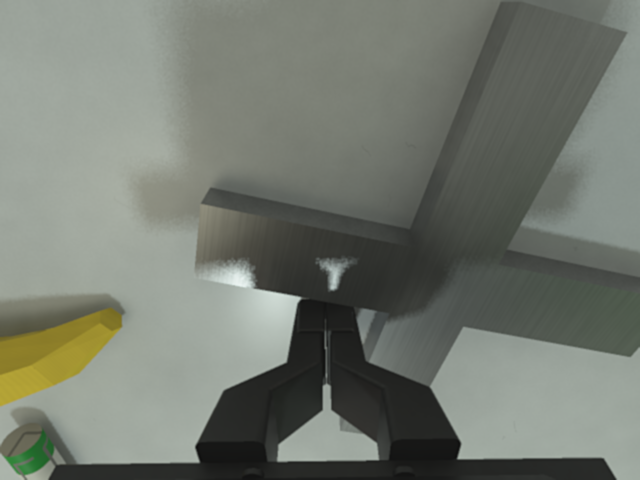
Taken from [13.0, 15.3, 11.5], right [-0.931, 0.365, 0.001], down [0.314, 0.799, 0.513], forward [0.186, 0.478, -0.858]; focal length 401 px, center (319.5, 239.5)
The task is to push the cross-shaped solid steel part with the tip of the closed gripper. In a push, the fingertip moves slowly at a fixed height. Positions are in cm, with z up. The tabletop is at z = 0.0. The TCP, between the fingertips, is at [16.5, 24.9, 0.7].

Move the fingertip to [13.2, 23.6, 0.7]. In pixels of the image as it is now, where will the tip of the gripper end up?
[404, 271]

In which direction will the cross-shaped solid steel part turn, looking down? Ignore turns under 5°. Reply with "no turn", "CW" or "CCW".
CW
